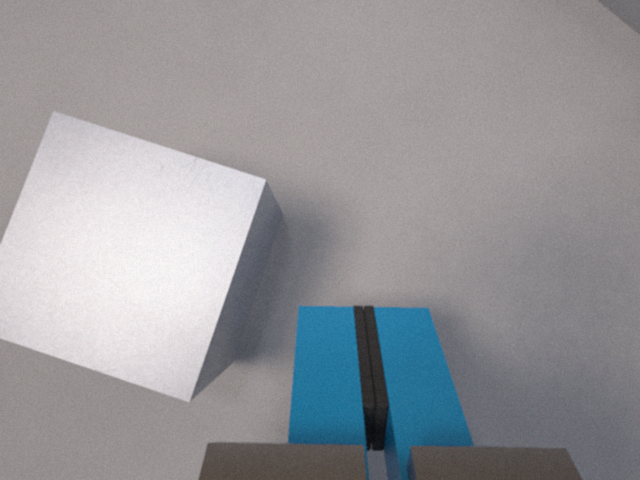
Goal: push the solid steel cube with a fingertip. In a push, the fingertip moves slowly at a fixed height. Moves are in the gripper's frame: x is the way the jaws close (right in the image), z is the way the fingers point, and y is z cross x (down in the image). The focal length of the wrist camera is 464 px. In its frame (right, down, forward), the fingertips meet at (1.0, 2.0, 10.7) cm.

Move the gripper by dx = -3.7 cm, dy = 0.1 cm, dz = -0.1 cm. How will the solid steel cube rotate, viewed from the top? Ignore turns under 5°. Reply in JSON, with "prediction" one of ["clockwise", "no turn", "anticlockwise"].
{"prediction": "clockwise"}

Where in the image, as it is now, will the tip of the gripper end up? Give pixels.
(202, 328)

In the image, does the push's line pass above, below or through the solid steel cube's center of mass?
Below it
